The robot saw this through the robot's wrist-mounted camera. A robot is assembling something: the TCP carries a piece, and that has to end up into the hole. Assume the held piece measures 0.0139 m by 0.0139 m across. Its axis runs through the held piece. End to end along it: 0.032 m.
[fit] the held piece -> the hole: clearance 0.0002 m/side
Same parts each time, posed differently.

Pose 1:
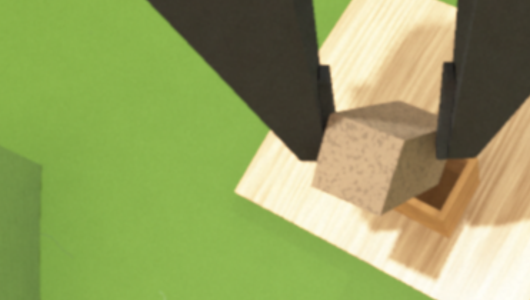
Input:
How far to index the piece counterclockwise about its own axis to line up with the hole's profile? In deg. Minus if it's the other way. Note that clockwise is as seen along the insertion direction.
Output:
-4

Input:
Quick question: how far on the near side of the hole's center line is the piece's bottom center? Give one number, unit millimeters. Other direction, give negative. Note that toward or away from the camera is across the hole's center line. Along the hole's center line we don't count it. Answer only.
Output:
0.0

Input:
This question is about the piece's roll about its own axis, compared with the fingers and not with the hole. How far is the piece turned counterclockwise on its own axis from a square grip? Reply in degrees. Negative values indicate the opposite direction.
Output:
-19

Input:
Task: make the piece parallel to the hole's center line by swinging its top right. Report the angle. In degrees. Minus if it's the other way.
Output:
21

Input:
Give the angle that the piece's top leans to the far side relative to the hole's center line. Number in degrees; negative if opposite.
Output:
-21

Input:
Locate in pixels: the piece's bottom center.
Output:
(418, 141)

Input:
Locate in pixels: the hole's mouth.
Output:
(428, 173)

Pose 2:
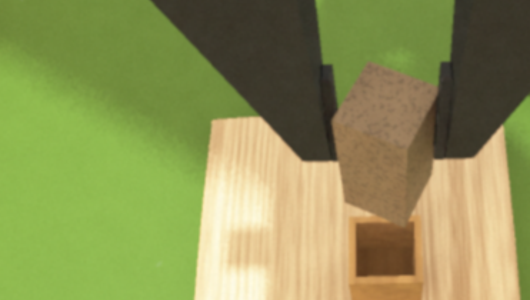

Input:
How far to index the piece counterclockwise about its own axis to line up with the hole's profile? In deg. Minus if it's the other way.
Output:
26

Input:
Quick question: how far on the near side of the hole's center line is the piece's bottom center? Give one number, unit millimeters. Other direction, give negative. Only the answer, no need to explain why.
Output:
-3.8

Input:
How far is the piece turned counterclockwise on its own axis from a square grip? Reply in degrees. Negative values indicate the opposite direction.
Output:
-26

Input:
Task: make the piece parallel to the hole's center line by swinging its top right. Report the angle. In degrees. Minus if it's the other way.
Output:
0

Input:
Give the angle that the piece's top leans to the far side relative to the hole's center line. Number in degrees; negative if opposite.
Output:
-1

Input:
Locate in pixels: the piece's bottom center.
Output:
(388, 188)

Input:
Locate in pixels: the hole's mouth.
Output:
(385, 248)

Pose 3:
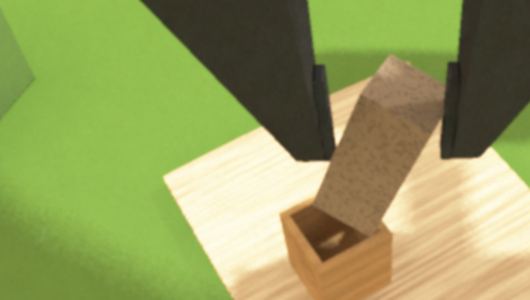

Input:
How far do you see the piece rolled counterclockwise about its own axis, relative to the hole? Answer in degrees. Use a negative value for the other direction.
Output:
34

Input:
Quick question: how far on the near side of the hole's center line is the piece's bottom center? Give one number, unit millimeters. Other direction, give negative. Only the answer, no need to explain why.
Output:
-2.3

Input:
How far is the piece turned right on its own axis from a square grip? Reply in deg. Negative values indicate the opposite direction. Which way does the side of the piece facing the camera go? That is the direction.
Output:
-24

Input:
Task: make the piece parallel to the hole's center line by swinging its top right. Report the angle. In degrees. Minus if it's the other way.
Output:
-19

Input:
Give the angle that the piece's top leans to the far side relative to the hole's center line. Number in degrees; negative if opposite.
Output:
0

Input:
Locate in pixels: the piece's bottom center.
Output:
(355, 199)

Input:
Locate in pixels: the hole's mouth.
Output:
(334, 223)

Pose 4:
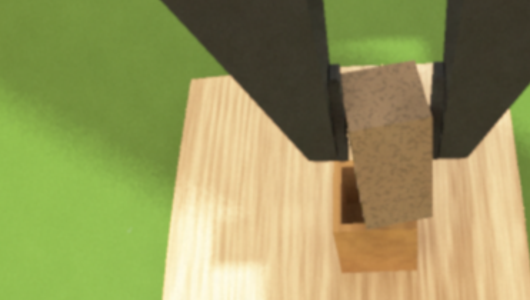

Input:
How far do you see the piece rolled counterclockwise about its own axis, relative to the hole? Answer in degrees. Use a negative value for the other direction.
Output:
9

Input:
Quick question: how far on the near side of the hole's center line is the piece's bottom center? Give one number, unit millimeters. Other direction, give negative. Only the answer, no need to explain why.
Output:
1.6

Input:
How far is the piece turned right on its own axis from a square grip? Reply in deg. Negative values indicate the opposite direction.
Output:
10

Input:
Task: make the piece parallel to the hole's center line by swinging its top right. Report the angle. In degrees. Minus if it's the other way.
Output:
2

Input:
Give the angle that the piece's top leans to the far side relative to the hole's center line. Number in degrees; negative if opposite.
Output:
3

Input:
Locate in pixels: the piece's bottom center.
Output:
(393, 195)

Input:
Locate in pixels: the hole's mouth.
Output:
(374, 193)
